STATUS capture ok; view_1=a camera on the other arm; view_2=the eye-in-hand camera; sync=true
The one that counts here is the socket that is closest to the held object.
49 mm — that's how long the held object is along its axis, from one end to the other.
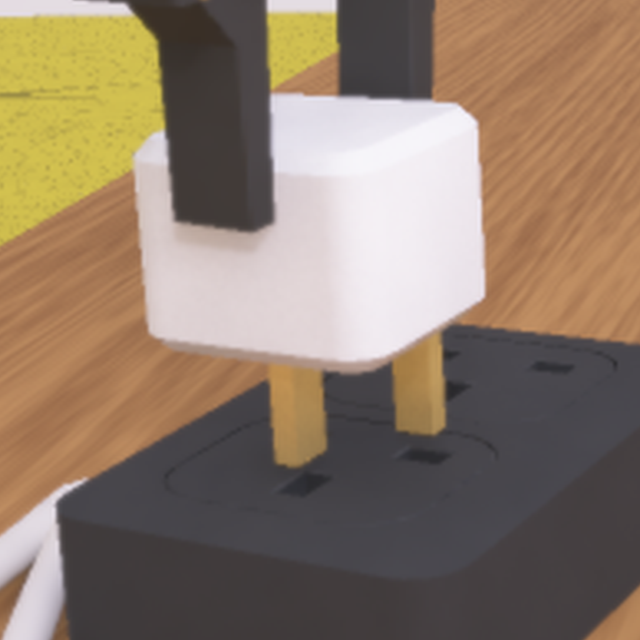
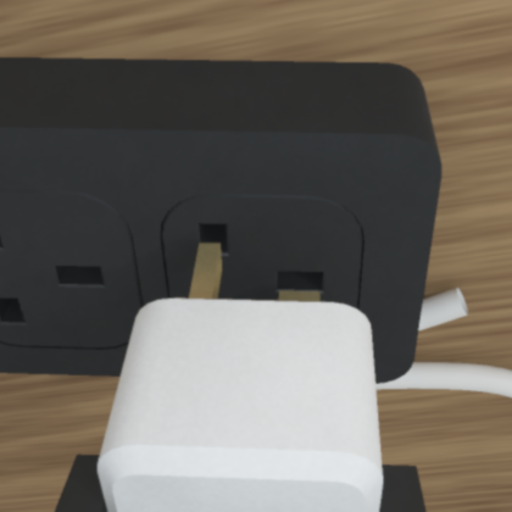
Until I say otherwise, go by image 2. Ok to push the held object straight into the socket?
Yes. It's lined up and straight, so guide it straight in.
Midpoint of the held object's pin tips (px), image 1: (327, 442)
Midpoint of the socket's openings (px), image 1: (330, 465)
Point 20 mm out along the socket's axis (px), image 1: (321, 339)
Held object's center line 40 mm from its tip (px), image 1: (310, 184)
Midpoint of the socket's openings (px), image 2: (262, 281)
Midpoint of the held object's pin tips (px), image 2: (261, 295)
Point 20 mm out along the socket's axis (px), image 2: (256, 361)
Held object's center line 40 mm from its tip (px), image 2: (246, 485)
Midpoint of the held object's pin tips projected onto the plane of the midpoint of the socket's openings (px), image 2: (262, 282)
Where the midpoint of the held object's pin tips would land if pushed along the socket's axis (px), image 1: (329, 465)
